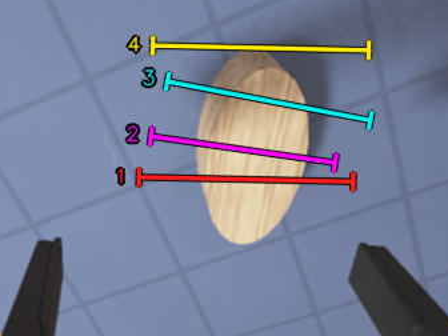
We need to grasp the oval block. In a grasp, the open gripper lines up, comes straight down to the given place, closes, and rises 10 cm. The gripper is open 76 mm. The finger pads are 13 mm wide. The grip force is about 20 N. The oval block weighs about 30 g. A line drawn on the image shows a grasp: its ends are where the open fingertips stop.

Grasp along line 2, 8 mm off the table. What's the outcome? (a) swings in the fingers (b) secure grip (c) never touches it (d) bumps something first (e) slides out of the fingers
b
